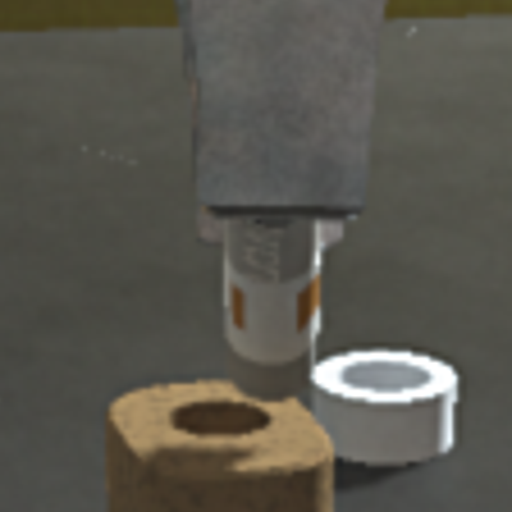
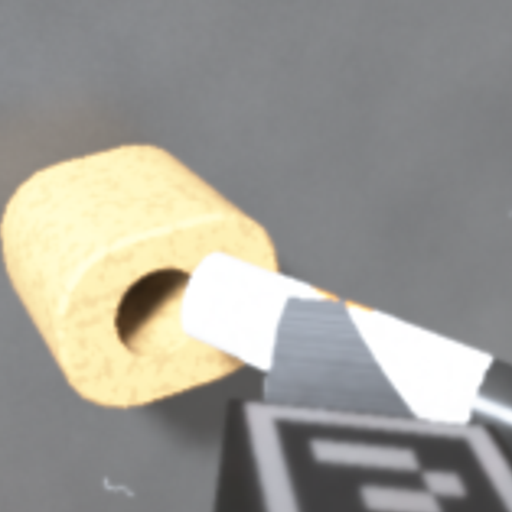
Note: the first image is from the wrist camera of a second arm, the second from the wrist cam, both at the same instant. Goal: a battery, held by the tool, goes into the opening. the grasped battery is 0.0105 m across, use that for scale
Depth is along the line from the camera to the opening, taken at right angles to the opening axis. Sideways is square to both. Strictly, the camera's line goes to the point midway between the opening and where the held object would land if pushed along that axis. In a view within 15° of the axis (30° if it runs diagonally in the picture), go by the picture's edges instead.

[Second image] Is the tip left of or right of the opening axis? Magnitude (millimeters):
Right, 5.5 mm
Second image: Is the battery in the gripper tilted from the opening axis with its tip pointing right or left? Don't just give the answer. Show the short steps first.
Tip at (203, 293)
30 mm back along its center line: (455, 397)
If it were straight, that would be at (346, 443)
The difference has a component of 120.1 px right
At about 10.14 px/mm, that's 120.1 / 10.14 = 11.8 mm
Its rear end leans asin(11.8 / 30) = 23° that way, so its tip points left
=> Left
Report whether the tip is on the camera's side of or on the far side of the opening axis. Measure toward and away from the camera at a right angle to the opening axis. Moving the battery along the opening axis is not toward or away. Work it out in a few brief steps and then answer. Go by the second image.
The second image: tip at (203, 293), opening at (160, 312)
The first image: tip at (270, 367), opening at (219, 418)
Let g be the gap along the axis, d the offset away from the second image's camera, and s the offset to the right in the second image
s ≈ 5.5 mm
In the second image it looks 1.6 mm out along the axis: 0.61 g + 0.79 d - 0.03 s = 1.6
In the first image it looks 6.0 mm out along the axis: 0.94 g - 0.25 d - 0.25 s = 6.0
Solving: g = 7.0 mm, d = -3.2 mm
=> Camera's side
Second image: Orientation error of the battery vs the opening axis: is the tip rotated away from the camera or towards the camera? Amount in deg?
Towards, 27°
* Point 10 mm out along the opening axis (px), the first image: (219, 338)
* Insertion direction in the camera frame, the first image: [-0.02, 0.89, 0.45]
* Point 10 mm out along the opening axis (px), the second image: (194, 353)
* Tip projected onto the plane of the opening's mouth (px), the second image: (178, 268)
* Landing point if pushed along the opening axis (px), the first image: (270, 423)
